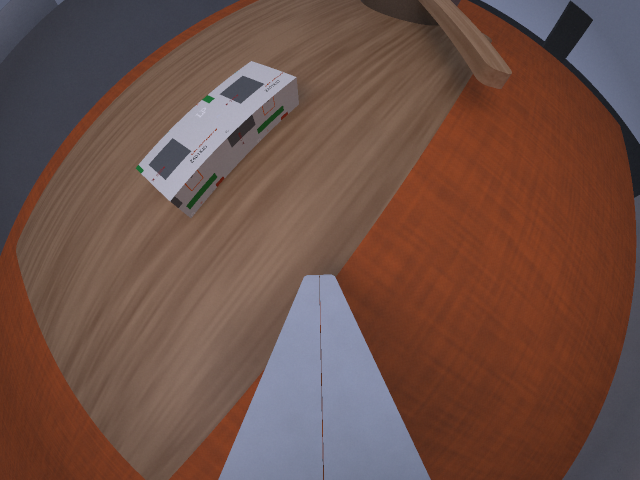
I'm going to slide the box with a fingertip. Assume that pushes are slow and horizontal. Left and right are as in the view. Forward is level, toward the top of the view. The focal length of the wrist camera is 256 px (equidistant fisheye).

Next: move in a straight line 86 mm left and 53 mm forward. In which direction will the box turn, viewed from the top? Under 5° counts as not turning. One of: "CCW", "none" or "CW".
CW

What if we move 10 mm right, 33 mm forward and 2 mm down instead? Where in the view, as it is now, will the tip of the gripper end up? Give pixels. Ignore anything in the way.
(343, 201)
